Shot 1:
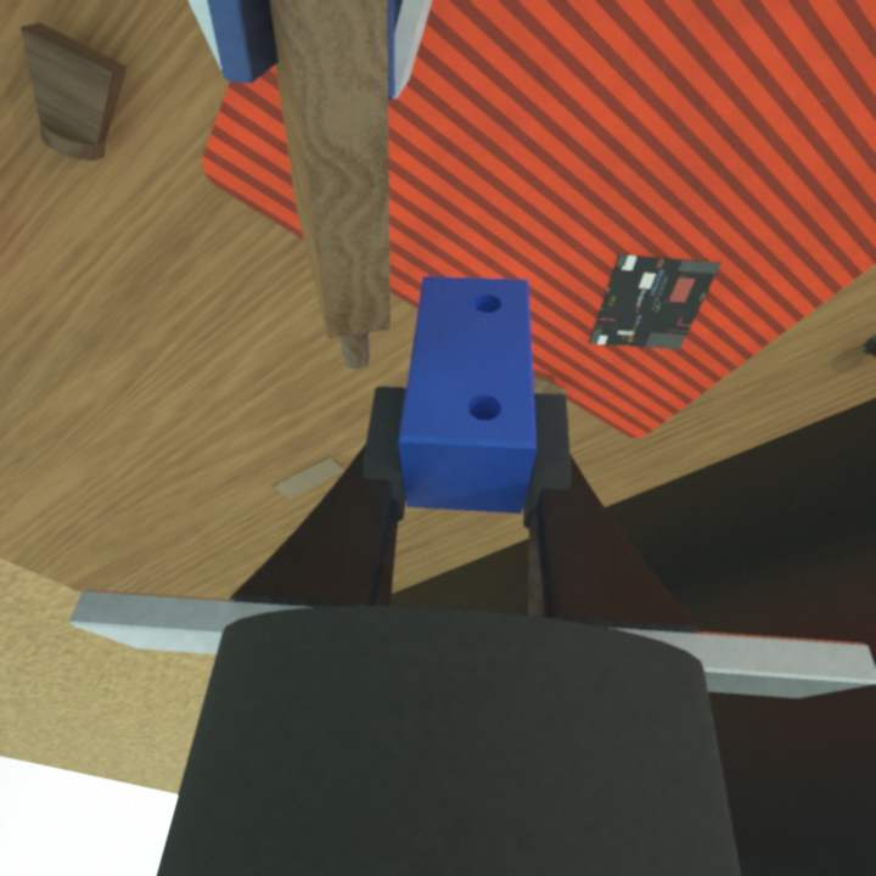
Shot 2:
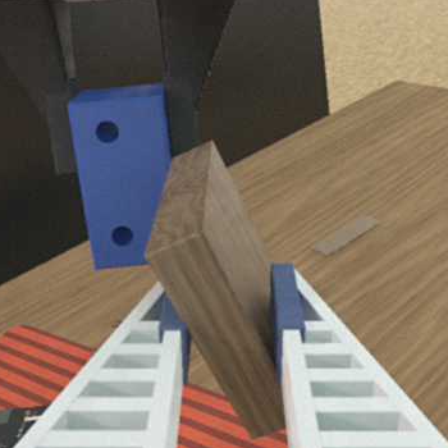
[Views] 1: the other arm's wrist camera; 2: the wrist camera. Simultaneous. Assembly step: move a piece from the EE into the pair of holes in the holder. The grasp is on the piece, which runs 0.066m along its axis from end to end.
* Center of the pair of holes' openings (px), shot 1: (486, 351)
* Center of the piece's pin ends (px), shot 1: (343, 315)
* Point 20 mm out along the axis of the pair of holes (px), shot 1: (492, 270)
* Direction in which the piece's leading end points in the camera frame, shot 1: [-0.06, 0.64, 0.77]
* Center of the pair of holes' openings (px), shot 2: (115, 185)
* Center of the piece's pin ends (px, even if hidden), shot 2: (230, 203)
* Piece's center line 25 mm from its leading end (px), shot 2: (229, 242)
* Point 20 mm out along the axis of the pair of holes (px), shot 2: (105, 209)
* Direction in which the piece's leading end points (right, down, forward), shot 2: [0.02, -0.35, 0.94]
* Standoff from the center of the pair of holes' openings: 0.8 mm
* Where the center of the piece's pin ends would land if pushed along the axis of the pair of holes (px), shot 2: (229, 202)
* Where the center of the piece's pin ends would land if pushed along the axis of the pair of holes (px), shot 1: (343, 318)

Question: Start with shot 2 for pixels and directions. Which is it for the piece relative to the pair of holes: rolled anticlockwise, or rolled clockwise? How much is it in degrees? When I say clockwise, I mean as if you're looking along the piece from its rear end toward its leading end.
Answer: 20 deg anticlockwise

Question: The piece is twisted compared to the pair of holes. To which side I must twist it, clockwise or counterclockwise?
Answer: Clockwise

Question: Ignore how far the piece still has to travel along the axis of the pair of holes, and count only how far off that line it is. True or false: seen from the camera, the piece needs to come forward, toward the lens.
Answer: True

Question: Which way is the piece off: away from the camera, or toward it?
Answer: away

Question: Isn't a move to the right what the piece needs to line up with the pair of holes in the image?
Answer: No

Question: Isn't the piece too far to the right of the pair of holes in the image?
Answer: Yes

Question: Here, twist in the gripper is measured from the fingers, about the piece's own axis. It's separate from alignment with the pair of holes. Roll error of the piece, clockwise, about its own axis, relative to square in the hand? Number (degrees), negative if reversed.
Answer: -25

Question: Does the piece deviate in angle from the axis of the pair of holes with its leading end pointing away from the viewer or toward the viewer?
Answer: Toward

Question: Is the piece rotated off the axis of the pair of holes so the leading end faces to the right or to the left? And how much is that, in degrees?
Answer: 3 deg right

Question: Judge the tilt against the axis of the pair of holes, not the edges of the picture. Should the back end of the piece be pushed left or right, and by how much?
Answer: Right, 3°

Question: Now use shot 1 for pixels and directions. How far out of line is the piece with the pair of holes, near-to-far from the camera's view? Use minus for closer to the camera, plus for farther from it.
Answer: +13.2 mm

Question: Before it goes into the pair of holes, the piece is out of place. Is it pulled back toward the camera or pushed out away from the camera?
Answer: Pushed out
